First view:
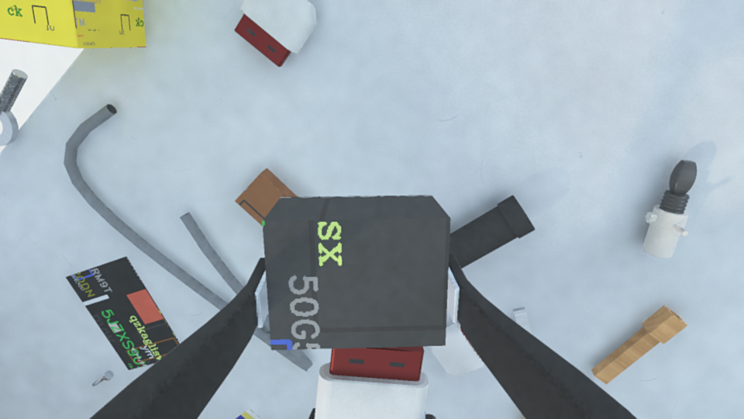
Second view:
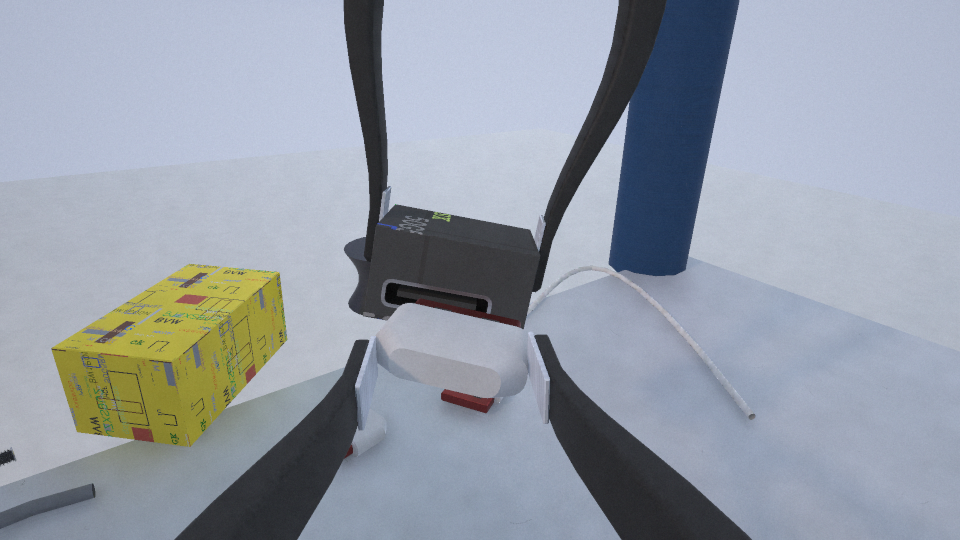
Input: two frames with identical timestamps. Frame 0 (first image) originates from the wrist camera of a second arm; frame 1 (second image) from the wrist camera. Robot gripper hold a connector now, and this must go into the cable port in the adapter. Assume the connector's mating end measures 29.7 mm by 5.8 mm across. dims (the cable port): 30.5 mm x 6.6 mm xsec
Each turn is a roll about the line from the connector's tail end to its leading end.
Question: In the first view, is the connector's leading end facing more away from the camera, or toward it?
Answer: toward
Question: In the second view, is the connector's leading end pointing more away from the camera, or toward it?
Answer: away
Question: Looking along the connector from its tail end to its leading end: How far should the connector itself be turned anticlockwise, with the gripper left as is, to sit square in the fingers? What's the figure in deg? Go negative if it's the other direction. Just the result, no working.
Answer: 11.5
